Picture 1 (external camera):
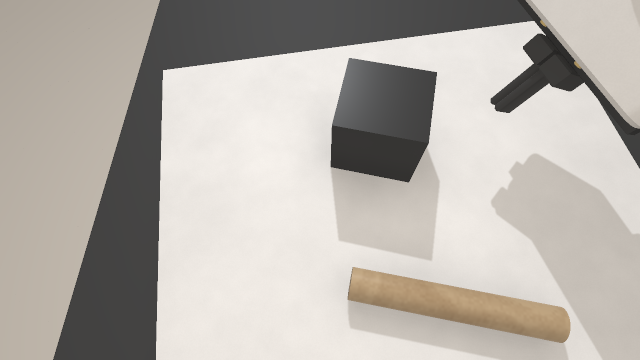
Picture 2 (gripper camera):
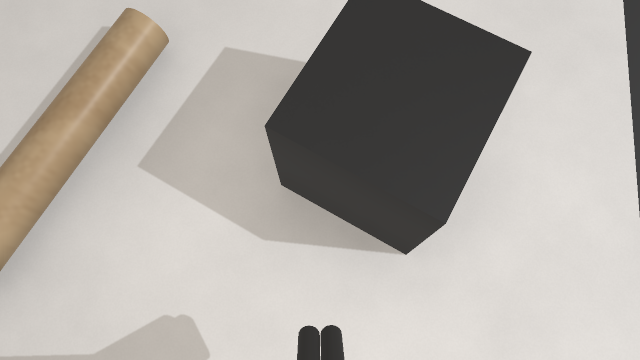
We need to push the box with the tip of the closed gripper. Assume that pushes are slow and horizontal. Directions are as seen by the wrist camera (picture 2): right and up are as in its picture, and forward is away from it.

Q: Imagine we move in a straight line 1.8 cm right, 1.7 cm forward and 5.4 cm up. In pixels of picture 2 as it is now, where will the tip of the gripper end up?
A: (377, 162)

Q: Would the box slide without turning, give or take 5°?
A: Yes

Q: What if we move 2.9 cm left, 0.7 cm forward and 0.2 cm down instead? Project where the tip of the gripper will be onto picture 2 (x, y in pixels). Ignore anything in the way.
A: (222, 348)
